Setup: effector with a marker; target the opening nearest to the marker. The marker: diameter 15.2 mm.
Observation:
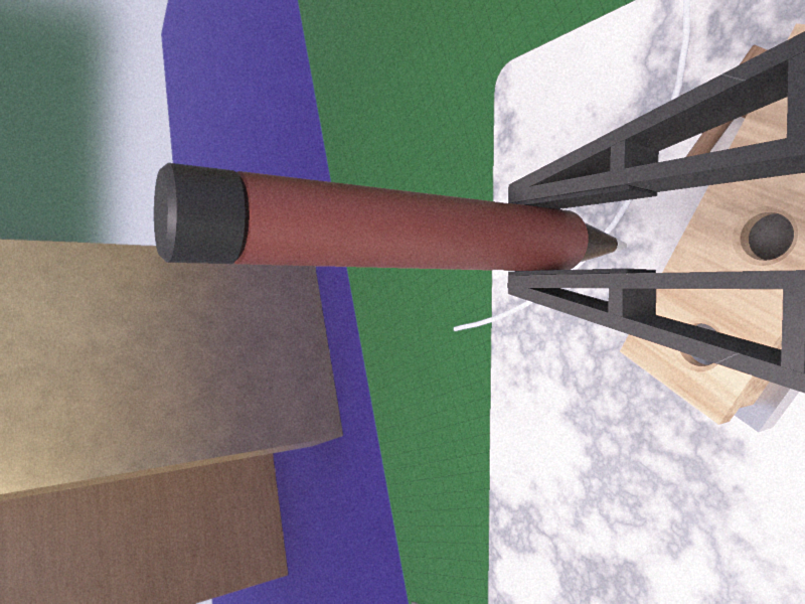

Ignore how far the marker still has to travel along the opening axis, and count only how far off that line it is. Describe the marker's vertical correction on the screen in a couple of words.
Move it up
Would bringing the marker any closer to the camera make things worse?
No
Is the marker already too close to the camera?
No
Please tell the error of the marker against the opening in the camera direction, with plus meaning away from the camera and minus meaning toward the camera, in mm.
+7.3 mm
